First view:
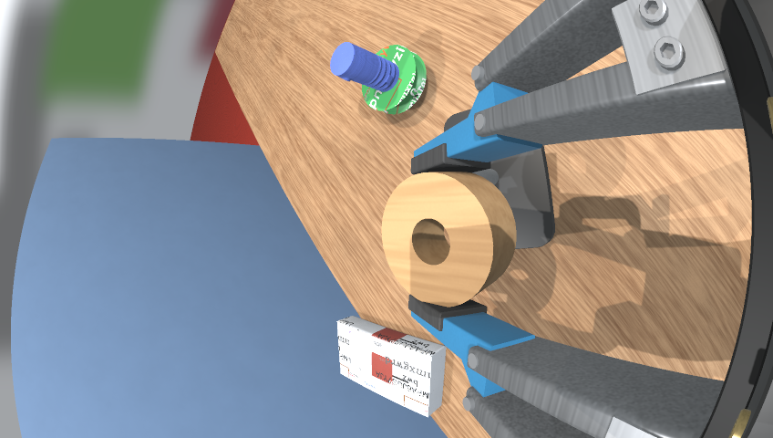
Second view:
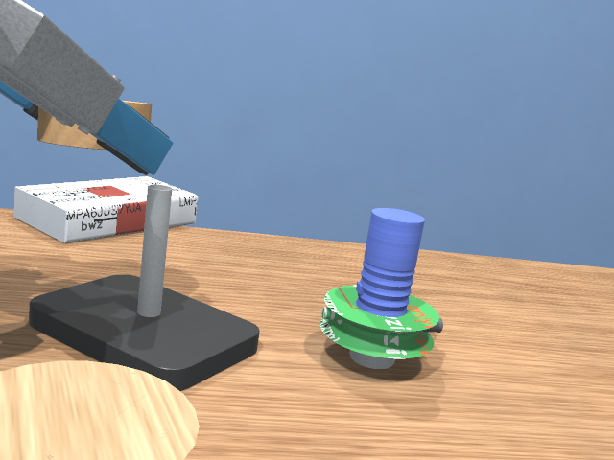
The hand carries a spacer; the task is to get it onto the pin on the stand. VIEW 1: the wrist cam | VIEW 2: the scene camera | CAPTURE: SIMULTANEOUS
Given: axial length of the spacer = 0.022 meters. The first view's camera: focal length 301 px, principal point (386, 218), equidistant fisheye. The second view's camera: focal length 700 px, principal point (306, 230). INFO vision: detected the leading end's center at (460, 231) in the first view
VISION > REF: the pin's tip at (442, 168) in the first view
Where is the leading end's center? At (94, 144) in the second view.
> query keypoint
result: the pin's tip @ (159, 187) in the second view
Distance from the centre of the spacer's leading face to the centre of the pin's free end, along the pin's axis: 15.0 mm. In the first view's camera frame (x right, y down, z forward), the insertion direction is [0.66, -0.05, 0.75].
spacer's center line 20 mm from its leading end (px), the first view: (432, 241)
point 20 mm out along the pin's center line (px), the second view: (163, 145)
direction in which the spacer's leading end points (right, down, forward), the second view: [-0.11, 0.98, 0.17]
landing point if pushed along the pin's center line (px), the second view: (92, 175)
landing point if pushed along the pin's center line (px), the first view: (475, 229)

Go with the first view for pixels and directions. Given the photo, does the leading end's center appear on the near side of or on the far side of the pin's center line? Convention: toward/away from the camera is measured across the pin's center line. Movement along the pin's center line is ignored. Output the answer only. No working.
near side

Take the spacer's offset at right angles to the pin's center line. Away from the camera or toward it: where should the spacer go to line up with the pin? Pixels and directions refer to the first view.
Away from it

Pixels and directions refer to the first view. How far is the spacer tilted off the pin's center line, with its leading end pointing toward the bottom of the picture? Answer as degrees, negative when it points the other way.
-5.4

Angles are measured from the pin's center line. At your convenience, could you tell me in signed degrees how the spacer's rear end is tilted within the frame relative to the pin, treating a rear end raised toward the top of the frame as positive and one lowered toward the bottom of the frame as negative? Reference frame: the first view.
-5.4°

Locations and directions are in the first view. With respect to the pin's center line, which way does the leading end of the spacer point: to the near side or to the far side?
near side

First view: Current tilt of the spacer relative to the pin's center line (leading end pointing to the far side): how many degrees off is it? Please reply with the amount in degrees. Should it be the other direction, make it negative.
-3.3

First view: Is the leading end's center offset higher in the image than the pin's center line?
no

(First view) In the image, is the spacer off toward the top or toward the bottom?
Bottom
